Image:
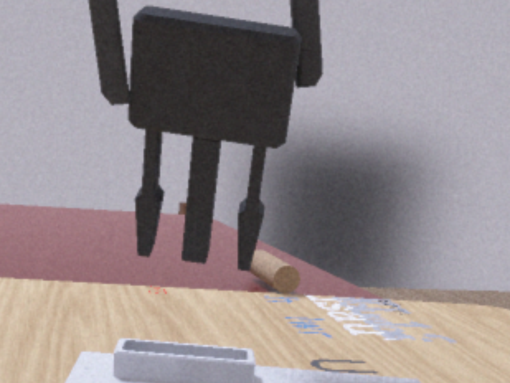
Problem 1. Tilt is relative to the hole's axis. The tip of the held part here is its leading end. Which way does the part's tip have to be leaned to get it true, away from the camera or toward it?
Toward
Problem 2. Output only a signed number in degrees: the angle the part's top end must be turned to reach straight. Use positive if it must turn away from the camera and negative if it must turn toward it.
15
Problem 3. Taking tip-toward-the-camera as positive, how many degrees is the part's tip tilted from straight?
-15 degrees
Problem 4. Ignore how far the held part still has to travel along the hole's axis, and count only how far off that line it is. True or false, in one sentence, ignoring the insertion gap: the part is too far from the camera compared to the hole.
True, it is too far from the camera.
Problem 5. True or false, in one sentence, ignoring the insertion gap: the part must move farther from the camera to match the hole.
False, it must not move farther from the camera.
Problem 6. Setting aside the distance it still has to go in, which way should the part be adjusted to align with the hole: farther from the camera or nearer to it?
Nearer
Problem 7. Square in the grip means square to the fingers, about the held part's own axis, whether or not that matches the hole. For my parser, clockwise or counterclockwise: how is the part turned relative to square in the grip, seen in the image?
clockwise
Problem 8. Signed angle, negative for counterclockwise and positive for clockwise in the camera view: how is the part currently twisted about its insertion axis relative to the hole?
4°
